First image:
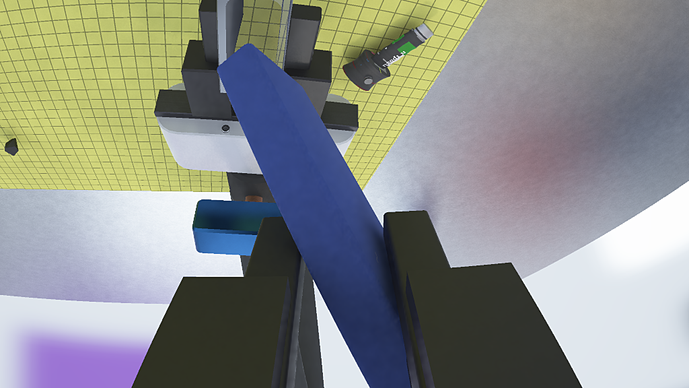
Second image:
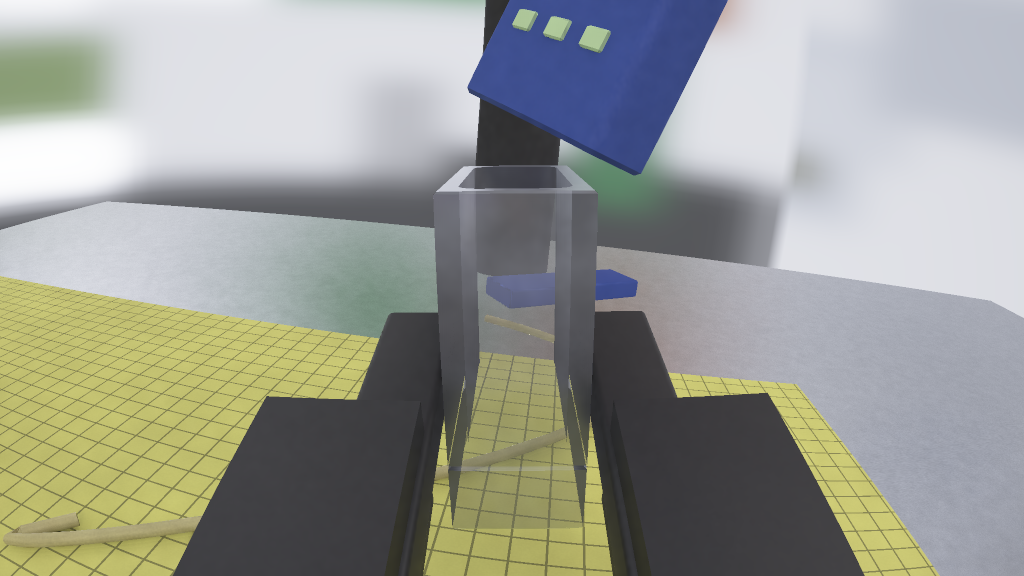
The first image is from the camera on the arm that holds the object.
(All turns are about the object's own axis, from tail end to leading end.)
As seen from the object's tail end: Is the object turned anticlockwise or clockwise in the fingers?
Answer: Anticlockwise
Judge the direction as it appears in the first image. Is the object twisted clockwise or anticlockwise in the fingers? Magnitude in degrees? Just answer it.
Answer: 23° anticlockwise
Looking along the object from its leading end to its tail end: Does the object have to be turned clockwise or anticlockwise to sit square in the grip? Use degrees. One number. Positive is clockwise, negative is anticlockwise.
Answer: -23
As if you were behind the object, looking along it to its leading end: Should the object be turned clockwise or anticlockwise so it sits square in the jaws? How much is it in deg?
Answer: 23° clockwise
